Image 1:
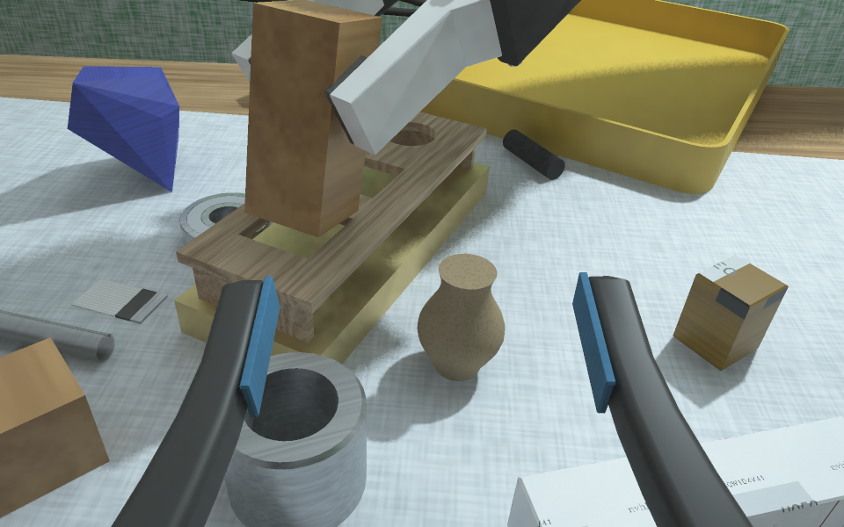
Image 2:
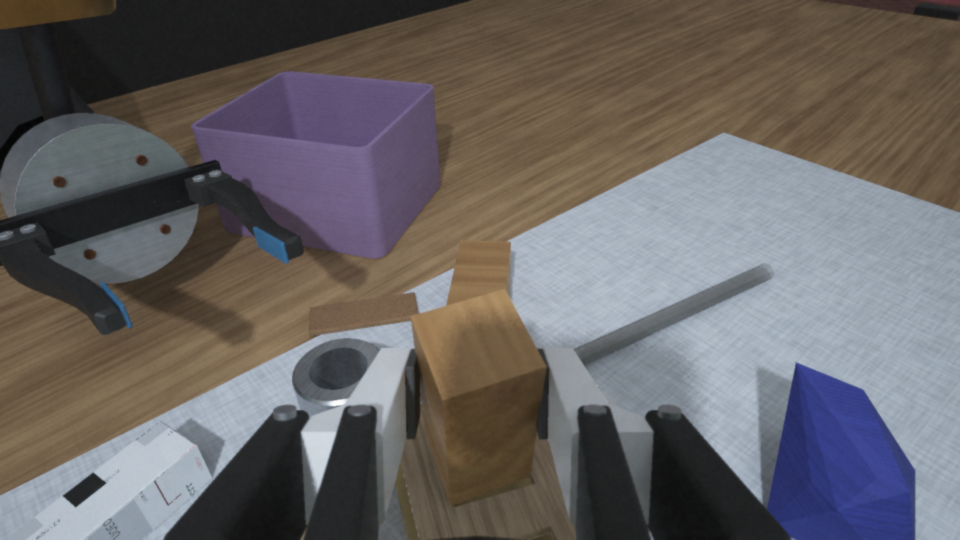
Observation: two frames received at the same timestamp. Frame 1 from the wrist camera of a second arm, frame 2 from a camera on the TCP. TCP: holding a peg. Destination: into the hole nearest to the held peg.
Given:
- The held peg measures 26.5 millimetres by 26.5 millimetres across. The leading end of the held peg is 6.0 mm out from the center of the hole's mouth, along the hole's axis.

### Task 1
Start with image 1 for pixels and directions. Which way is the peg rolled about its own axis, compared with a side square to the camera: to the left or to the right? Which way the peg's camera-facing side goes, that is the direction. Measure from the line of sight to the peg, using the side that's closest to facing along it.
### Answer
Left
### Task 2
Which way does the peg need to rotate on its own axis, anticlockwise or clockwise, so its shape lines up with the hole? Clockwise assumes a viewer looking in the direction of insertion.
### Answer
Clockwise
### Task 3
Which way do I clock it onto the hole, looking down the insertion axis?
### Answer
Clockwise
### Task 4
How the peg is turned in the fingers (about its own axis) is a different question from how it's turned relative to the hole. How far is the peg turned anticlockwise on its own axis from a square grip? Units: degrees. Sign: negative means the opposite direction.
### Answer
20
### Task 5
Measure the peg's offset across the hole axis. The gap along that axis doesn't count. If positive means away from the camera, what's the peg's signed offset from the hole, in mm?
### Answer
-0.8 mm
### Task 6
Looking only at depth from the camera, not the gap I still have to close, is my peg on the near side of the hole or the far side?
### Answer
It's on the near side.
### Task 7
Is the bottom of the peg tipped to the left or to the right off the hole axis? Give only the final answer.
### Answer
Left
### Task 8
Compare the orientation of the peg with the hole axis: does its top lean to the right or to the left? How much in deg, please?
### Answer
Right, 8°
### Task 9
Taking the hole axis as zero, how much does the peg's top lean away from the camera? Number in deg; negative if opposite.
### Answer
8
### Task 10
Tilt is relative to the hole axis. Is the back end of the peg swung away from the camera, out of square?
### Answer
Yes
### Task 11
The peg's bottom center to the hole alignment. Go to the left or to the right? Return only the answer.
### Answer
Left
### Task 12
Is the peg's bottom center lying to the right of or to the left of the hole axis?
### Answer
Right
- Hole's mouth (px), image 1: [296, 226]
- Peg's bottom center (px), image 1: [303, 211]
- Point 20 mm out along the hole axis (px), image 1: [292, 172]
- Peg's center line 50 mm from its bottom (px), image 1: [316, 54]
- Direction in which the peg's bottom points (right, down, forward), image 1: [-0.16, 0.88, 0.45]
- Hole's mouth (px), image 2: [482, 461]
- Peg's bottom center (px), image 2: [476, 453]
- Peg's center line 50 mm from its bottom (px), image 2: [476, 367]
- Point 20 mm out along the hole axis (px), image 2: [481, 421]
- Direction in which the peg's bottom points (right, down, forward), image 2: [0.00, 0.68, 0.73]
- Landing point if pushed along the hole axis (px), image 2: [476, 465]
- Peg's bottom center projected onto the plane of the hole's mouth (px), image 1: [304, 227]
